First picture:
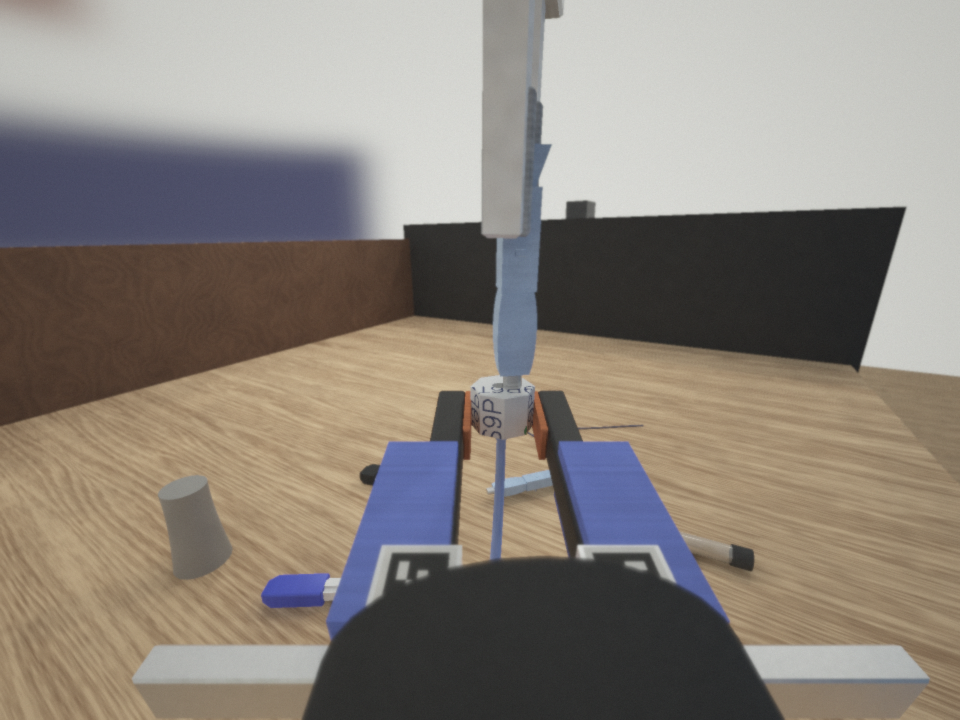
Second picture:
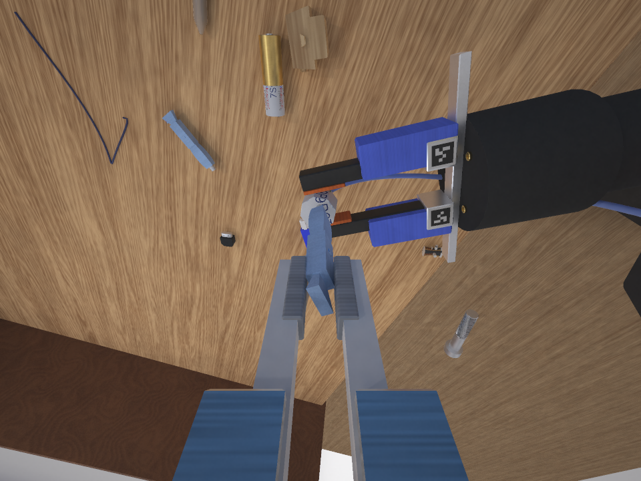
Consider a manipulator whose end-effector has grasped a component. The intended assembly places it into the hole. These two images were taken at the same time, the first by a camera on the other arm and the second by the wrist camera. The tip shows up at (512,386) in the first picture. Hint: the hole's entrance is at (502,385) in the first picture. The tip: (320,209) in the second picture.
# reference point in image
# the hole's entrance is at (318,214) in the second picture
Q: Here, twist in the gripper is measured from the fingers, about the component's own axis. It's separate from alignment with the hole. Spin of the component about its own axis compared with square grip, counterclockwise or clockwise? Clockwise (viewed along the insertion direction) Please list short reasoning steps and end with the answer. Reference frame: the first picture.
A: Across its tip, its midline runs from (502,387) to (521,386)
Square in the fingers, that would run from (502,385) to (521,387)
So it's rolled about 21° counterclockwise
Answer: counterclockwise

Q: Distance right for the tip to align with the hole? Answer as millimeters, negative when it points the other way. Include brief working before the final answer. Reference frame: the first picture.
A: Tip at (512,386), hole at (502,385)
Gap along the axis ≈ 0.5 mm
Pushed straight in, it lands at (512,387)
Its miss has a component of 10.0 px right
Scale that way ≈ 2.72 px/mm
Offset = 10.0 / 2.72 = 3.7 mm
Answer: -3.7

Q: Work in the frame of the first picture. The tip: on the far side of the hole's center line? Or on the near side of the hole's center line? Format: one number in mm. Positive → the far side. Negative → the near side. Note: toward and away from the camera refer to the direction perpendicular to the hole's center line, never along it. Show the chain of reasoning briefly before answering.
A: The first picture: tip at (512,386), hole at (502,385)
The second picture: tip at (320,209), hole at (318,214)
Let g be the gap along the axis, d the offset away from the first picture's camera, and s the offset to the right in the first picture
s ≈ 3.7 mm
In the first picture it looks -0.4 mm out along the axis: 0.93 g + 0.36 d = -0.4
In the second picture it looks 0.7 mm across the axis (right is positive): -0.93 d - 0.37 s = 0.7
Solving: g = 0.4 mm, d = -2.2 mm
Answer: -2.2

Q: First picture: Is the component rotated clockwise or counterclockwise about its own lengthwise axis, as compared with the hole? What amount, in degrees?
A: counterclockwise, 8°

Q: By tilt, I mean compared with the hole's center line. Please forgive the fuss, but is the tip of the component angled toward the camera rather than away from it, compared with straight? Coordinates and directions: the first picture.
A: No

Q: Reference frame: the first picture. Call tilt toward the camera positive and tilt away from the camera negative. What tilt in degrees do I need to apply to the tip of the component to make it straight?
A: +7°

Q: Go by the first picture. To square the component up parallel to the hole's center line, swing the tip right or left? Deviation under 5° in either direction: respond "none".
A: none
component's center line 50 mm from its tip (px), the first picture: (517,245)
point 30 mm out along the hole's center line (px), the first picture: (503,305)
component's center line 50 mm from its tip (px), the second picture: (320,257)
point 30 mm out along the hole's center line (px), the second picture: (311,240)
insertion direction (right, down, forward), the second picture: [0.12, -0.58, 0.81]
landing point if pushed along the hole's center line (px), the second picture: (320,208)

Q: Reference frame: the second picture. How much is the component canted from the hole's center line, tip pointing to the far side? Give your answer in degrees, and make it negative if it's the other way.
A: 3

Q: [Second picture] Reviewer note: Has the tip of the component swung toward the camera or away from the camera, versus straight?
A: The tip has swung 3° away from the camera.
